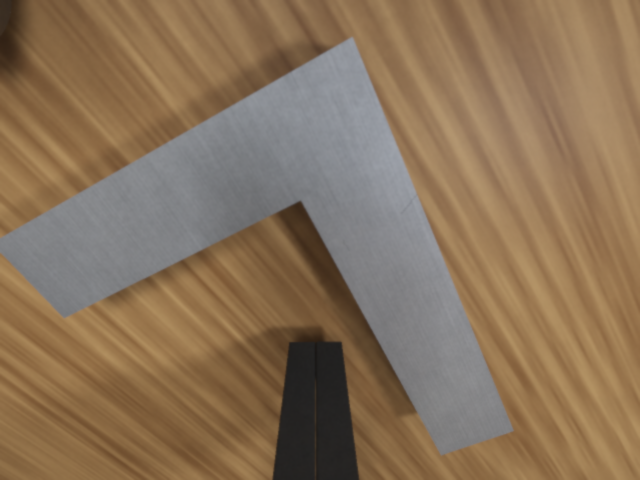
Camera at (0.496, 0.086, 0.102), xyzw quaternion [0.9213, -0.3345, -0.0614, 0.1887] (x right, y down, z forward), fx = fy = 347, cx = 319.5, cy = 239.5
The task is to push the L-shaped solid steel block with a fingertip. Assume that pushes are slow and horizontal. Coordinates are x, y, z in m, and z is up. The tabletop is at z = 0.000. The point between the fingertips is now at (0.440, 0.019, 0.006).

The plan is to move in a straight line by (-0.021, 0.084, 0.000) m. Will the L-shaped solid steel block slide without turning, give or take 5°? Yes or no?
No
